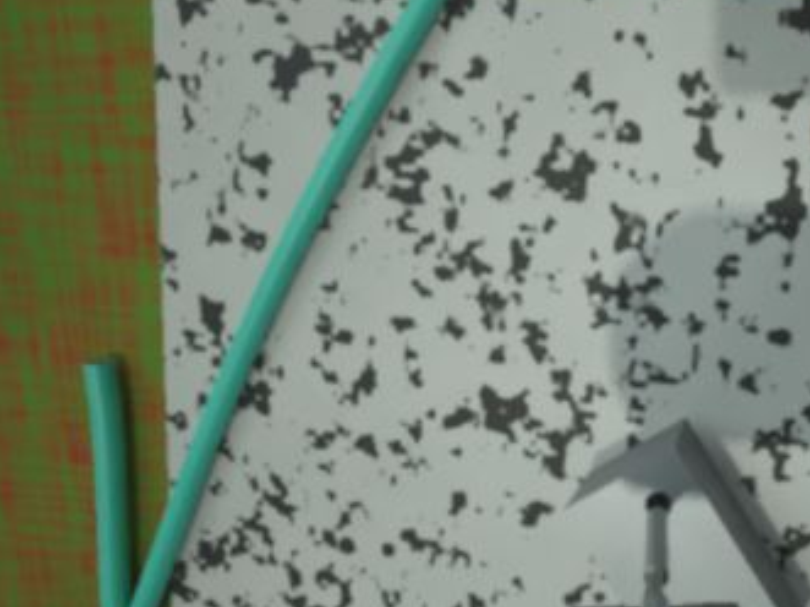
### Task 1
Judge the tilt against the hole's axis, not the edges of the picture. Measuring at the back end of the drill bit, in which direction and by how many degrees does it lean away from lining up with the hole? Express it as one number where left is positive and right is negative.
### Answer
-8°
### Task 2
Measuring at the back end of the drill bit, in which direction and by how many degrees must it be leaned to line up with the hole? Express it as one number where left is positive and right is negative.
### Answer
+8°
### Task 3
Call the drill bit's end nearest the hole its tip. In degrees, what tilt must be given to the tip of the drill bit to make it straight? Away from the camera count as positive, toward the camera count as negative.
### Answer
-4°
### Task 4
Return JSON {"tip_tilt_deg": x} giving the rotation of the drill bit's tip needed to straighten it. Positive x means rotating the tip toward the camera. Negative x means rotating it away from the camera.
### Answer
{"tip_tilt_deg": 4}
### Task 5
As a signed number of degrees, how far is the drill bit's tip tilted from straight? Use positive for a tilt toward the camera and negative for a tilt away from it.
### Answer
-4°
